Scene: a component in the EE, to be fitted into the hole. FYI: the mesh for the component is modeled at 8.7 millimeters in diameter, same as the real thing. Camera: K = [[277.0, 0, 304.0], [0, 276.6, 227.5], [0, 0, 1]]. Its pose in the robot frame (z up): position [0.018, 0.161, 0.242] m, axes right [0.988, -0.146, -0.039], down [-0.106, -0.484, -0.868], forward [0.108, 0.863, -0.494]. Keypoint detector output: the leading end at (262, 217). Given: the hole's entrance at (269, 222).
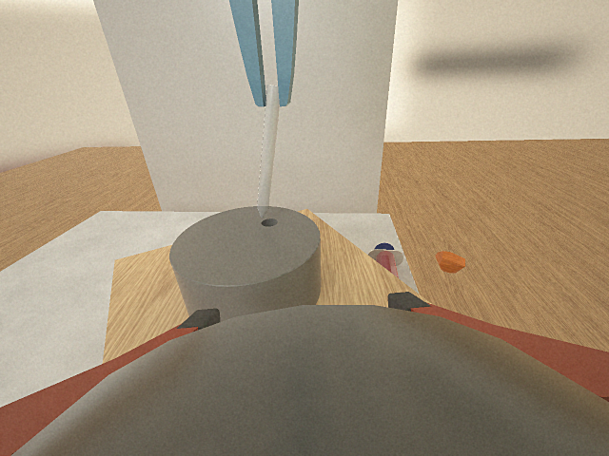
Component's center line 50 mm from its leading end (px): (268, 148)
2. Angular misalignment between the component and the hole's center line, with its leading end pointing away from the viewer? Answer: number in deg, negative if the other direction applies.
0
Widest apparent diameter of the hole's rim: 17 px
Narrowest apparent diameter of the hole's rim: 8 px
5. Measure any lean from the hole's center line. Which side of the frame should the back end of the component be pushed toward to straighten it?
Left
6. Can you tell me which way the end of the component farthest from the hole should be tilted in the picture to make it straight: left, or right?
Left
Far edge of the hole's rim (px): (269, 218)
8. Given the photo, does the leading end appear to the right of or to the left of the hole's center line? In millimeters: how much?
Left, 4.9 mm
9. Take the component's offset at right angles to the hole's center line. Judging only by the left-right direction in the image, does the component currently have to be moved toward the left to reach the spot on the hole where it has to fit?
No
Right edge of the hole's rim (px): (277, 221)
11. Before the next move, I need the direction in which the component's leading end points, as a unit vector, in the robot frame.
[-0.19, -0.01, -0.98]
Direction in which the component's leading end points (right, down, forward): [-0.15, 0.88, 0.46]
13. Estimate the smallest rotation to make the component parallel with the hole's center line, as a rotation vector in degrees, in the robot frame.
[0, -11, 0]
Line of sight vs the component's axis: 64 degrees
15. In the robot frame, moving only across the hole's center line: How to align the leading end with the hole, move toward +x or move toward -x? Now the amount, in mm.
+x, 4.9 mm
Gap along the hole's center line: 5.5 mm
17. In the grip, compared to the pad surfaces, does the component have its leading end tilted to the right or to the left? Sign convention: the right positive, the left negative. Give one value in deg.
-10
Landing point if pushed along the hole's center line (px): (262, 223)
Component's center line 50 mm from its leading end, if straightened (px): (253, 148)
